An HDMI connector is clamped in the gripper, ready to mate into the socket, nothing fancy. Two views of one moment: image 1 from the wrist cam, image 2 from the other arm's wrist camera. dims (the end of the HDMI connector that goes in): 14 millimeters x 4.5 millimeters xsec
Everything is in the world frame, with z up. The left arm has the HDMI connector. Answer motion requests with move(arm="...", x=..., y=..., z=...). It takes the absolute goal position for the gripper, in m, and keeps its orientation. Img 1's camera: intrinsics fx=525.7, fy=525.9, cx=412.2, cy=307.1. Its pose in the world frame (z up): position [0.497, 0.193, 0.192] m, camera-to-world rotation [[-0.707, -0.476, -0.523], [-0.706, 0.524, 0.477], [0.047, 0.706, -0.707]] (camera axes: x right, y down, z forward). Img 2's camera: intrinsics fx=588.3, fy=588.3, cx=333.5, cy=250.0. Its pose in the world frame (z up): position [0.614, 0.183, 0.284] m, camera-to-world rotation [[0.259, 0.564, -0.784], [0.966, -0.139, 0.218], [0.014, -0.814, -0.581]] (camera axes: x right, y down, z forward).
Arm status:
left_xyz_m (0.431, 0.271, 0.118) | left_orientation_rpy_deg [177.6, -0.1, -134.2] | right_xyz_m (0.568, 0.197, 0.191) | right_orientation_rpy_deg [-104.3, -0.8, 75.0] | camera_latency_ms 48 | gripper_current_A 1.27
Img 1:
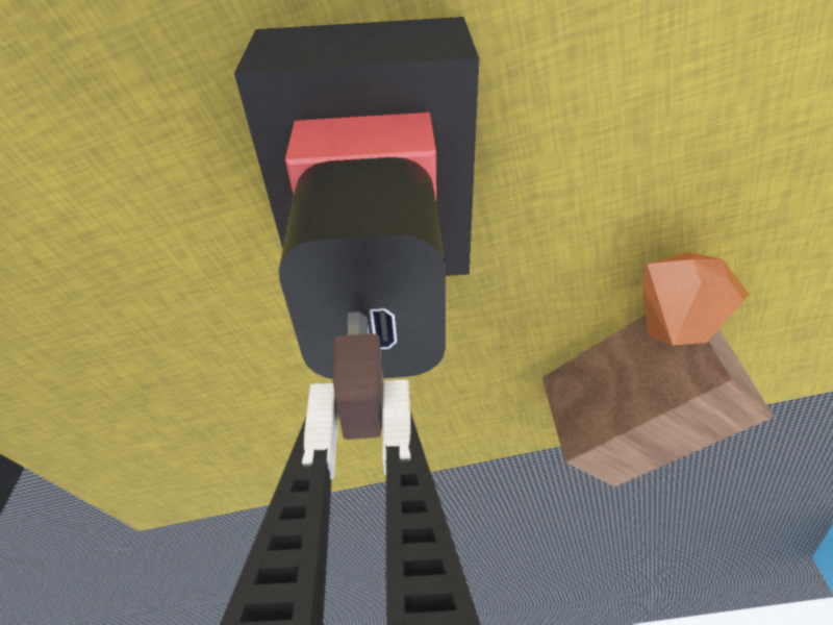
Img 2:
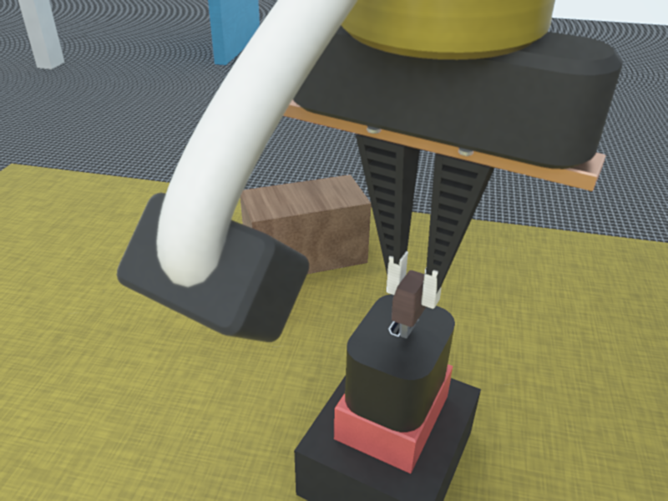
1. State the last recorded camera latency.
48 ms
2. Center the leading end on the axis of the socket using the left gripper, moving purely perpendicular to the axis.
move(arm="left", x=0.424, y=0.269, z=0.118)
